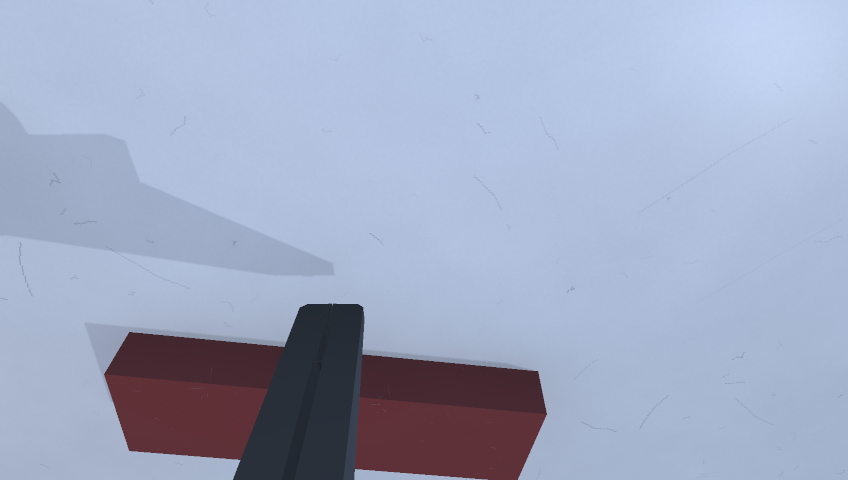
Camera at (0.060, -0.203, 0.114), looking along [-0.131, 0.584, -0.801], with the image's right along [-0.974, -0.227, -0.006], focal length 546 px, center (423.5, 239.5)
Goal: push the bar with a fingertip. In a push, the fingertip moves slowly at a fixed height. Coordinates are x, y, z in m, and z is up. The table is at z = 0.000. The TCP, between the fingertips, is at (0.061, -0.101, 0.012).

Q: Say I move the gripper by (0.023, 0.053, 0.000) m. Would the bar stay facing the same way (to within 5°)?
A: No
